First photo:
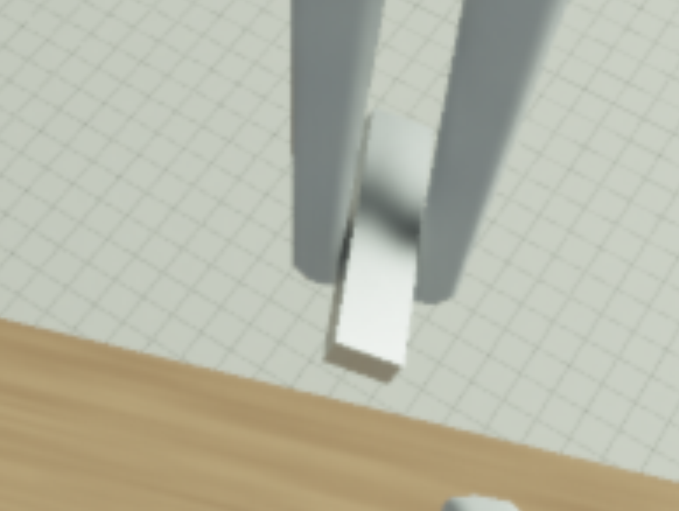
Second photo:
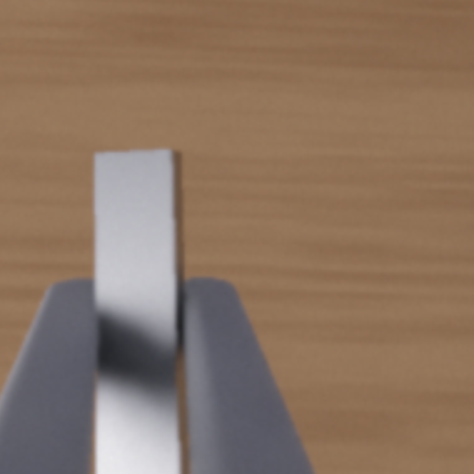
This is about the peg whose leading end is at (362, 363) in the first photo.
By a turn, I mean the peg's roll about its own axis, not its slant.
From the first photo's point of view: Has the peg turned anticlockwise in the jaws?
No
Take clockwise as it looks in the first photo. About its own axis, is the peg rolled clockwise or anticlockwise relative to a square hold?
Clockwise
